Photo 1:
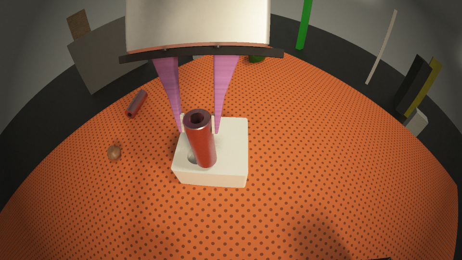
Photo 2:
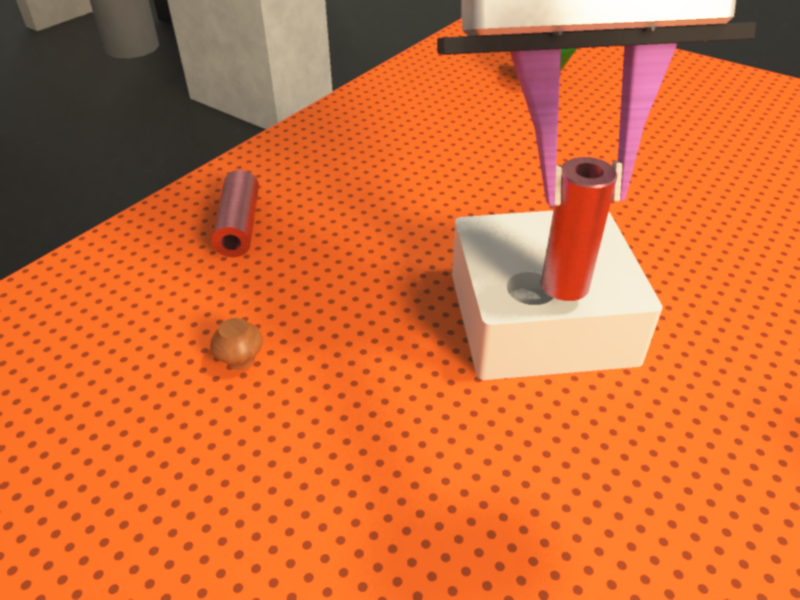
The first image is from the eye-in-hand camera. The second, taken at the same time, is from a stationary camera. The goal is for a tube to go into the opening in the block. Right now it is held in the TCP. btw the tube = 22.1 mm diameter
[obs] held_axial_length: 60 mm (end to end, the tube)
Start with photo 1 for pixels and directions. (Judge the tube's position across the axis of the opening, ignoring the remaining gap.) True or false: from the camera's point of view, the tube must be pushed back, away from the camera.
True

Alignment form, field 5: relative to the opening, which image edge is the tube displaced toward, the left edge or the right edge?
Right edge

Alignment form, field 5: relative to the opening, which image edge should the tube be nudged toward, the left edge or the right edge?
Left edge
